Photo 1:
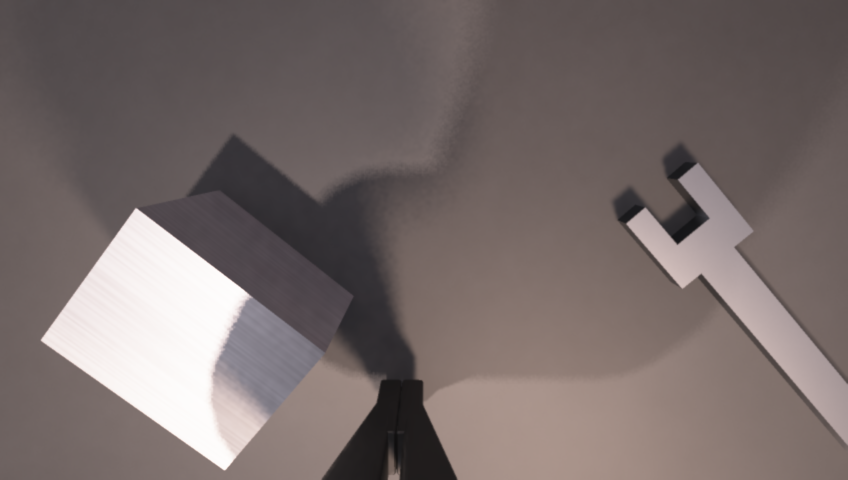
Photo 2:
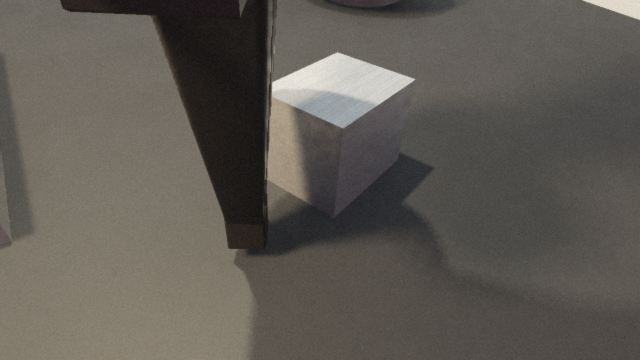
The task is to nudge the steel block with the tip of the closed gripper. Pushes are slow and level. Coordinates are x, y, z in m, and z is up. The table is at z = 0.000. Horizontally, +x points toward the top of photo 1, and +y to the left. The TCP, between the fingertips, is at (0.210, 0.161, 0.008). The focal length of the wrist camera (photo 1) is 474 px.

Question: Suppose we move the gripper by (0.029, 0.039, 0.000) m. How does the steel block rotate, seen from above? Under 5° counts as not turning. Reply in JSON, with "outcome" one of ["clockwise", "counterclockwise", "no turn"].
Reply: {"outcome": "no turn"}

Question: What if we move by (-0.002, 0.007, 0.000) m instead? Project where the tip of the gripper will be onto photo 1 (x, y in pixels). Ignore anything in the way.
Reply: (382, 401)

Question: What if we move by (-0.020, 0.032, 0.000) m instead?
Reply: (320, 443)
